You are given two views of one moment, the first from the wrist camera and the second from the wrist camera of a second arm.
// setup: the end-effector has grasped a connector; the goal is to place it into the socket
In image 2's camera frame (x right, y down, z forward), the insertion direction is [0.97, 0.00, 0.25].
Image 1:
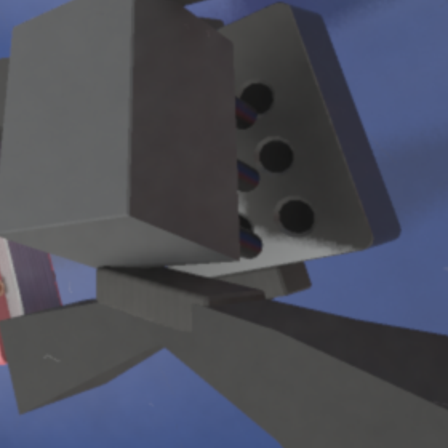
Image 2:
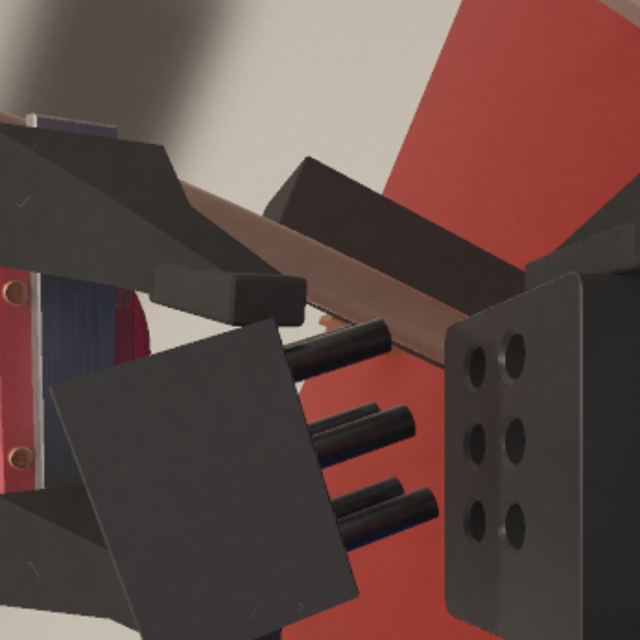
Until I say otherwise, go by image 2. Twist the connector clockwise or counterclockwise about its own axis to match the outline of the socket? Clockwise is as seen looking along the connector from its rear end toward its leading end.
Counterclockwise

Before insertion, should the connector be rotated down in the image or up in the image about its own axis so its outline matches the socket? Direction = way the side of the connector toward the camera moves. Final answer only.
Up

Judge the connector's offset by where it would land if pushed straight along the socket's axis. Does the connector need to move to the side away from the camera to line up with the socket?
No

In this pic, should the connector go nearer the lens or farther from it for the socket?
Nearer

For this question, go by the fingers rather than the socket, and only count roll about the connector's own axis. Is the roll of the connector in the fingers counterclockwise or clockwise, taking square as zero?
Counterclockwise

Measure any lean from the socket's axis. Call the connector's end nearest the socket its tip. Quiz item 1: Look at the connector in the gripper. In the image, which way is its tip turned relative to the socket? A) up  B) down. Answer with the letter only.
A

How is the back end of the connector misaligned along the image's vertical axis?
Tilted down

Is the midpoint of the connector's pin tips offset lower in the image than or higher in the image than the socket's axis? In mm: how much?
Higher, 3 mm

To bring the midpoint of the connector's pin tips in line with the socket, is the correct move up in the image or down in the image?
Down
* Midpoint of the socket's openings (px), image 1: (244, 165)
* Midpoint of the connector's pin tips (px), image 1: (215, 184)
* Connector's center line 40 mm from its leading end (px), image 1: (72, 112)
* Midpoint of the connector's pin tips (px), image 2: (392, 418)
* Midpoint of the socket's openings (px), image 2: (491, 442)
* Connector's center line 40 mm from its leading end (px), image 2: (121, 512)
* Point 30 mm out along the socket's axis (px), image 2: (294, 441)
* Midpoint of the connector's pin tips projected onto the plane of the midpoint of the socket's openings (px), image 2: (490, 420)
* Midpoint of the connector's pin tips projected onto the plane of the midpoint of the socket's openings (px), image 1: (252, 181)
